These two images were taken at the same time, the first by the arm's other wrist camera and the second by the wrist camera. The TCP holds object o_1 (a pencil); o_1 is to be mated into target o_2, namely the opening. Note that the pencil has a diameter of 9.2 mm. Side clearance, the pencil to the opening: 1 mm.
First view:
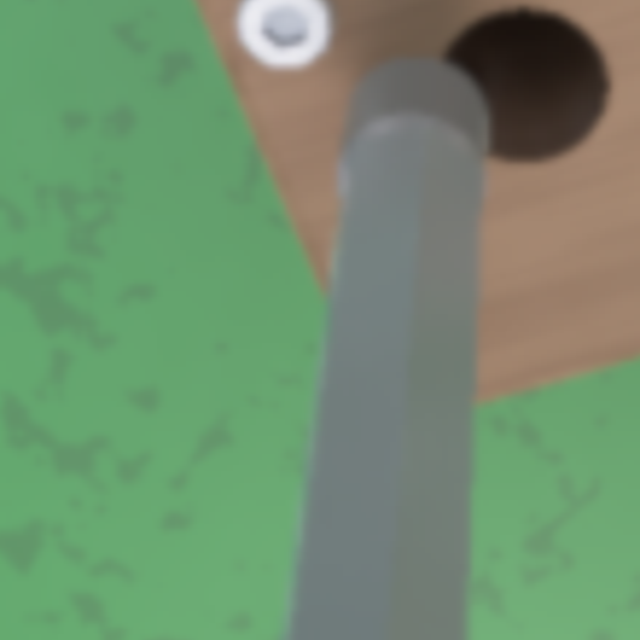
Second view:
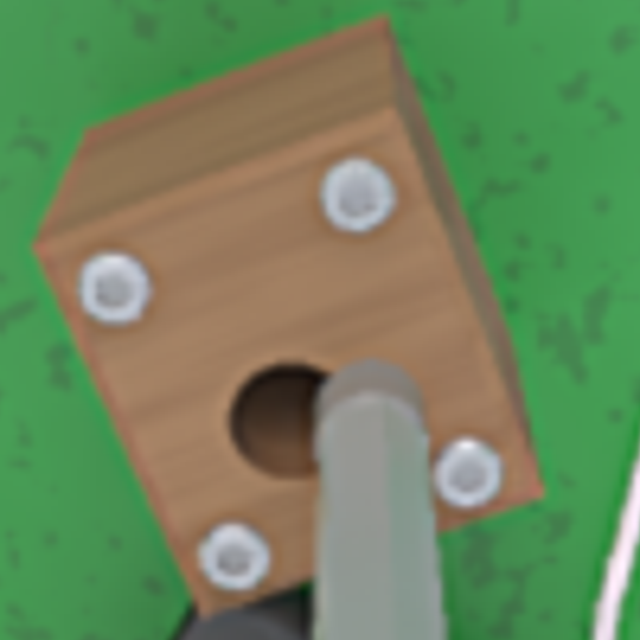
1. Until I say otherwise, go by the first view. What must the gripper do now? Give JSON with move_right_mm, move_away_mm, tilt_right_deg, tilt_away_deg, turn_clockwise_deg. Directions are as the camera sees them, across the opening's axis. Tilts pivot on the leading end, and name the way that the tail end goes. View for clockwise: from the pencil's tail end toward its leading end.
{"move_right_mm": 6.8, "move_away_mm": -1.9, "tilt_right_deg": 0, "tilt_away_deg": 0, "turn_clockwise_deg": 0}
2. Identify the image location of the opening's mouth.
(523, 86)
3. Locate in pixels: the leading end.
(416, 115)
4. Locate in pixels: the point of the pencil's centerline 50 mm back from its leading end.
(377, 576)
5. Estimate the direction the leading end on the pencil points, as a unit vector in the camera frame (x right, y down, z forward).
[0.00, -0.48, 0.88]
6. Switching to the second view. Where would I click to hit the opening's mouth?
(291, 421)
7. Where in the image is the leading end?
(371, 406)
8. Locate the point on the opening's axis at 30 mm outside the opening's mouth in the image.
(283, 567)
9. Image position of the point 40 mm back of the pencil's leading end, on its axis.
(377, 610)
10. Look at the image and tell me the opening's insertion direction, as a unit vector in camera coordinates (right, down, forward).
[-0.02, -0.47, 0.88]
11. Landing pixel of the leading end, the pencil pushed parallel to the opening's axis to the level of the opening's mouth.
(370, 401)
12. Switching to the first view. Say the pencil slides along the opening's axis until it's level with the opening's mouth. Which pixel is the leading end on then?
(417, 108)
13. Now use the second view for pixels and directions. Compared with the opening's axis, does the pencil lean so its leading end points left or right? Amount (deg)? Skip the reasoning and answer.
0°
